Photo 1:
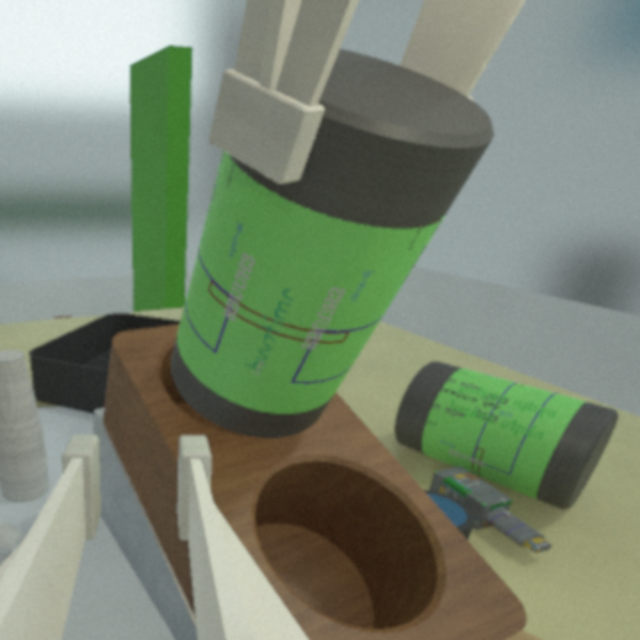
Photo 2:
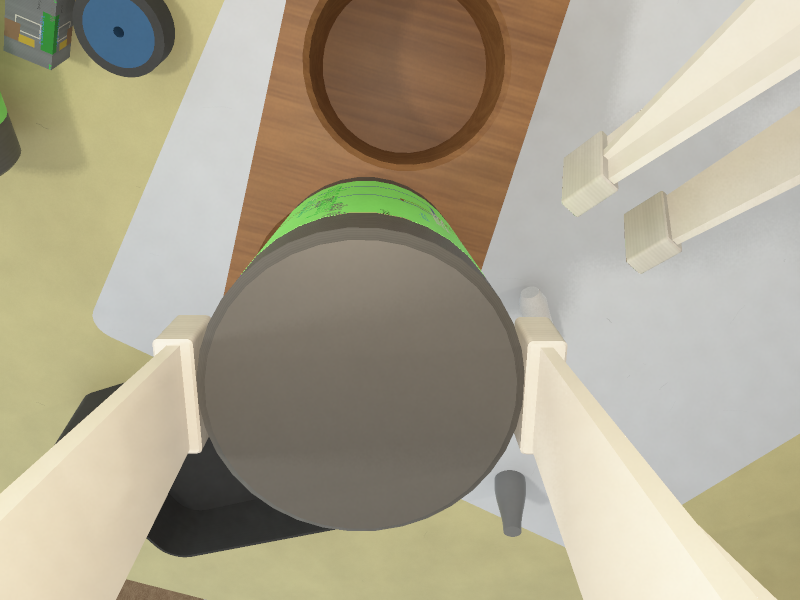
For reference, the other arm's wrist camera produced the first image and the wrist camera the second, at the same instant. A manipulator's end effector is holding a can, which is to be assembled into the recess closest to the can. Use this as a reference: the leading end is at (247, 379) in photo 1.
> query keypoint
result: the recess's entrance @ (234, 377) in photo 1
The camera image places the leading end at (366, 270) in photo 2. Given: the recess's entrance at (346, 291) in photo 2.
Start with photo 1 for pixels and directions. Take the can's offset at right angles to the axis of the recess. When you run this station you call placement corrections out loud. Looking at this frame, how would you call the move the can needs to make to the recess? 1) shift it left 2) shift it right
1
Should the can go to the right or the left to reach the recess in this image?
The left
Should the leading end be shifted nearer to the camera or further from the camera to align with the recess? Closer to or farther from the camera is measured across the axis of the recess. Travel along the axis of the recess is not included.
Further
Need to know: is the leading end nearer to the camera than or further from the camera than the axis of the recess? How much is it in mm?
Nearer, 12.6 mm
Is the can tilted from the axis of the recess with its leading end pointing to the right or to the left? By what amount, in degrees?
Left, 1°
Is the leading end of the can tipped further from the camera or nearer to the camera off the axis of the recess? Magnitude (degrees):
Further, 2°
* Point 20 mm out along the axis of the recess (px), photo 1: (247, 342)
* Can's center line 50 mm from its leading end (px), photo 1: (291, 275)
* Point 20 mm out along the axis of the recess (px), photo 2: (342, 307)
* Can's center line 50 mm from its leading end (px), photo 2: (365, 310)
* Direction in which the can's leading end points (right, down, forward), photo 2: [-0.04, -0.27, 0.96]
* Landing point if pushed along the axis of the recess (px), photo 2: (367, 262)
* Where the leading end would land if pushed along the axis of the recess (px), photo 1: (239, 398)
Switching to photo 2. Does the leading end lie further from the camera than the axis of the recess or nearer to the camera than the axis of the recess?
Nearer
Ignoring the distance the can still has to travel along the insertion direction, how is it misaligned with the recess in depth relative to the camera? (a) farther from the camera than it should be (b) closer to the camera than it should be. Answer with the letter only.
b
